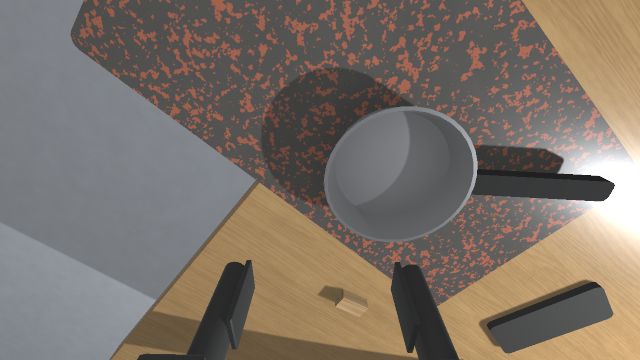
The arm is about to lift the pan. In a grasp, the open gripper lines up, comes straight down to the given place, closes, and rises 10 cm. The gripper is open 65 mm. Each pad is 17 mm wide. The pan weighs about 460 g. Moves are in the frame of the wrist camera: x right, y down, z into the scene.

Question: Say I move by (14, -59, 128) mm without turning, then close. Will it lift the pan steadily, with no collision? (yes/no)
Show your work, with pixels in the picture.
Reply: Open fingertips: (301, 163) and (371, 164)
Their height above the table: 41 mm
Way in: clear.
Between the pads: nothing. They close 3 mm short of it.
Answer: no

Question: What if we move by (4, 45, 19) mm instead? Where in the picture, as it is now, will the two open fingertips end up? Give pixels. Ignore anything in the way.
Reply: (268, 345) and (390, 347)

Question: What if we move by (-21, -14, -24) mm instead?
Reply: (185, 256) and (354, 259)

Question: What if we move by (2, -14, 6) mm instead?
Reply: (260, 240) and (393, 241)

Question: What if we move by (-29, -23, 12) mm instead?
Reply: (201, 220) and (328, 222)

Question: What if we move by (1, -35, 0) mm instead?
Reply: (254, 198) and (393, 199)

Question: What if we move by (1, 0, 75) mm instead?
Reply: (279, 239) and (367, 240)

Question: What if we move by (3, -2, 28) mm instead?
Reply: (270, 253) and (384, 254)
